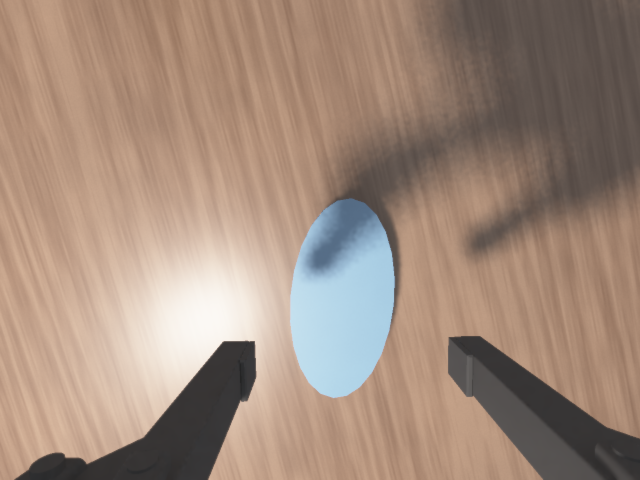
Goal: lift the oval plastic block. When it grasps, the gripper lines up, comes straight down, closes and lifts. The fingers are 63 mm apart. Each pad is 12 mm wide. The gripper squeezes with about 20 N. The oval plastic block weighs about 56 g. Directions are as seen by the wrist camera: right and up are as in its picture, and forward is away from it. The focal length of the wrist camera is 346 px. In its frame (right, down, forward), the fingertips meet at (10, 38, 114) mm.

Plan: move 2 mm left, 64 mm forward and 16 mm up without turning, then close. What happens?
It's held firmly, and lifts cleanly.

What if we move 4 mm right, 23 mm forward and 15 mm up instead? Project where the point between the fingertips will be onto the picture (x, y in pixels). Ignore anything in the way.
(356, 298)

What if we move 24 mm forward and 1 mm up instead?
(346, 335)

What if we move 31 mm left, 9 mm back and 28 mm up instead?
(251, 274)

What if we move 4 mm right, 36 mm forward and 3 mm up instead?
(353, 321)
